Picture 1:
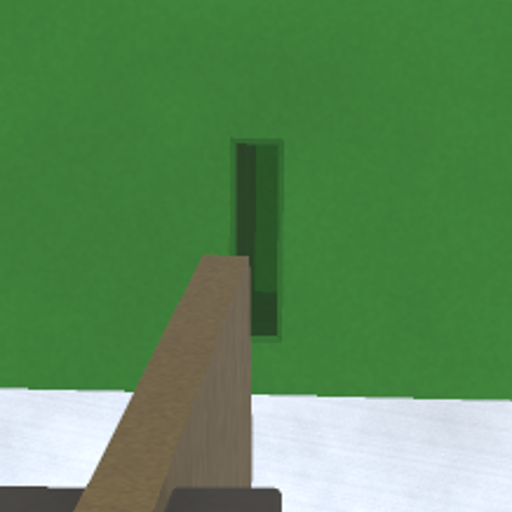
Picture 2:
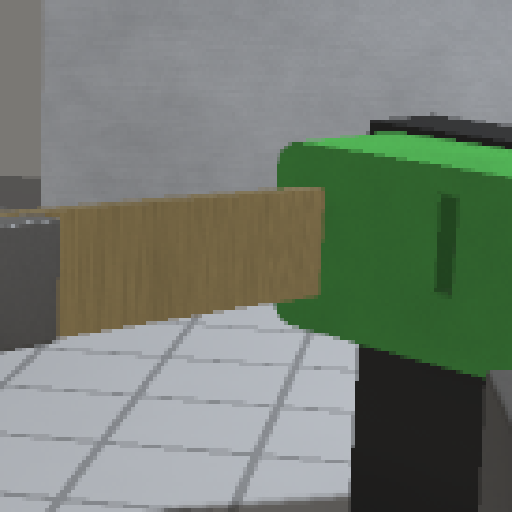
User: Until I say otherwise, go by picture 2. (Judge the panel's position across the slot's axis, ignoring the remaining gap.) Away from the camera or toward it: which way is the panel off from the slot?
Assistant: toward
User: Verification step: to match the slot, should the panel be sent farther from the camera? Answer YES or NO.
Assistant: YES
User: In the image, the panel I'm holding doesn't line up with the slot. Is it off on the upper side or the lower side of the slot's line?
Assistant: upper
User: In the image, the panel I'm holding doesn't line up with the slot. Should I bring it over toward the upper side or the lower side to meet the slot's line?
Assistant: lower
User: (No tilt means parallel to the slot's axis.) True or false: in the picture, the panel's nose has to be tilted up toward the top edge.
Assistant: True
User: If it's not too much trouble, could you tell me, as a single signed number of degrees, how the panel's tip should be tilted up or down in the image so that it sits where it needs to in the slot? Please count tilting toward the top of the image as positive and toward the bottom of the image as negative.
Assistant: +3°
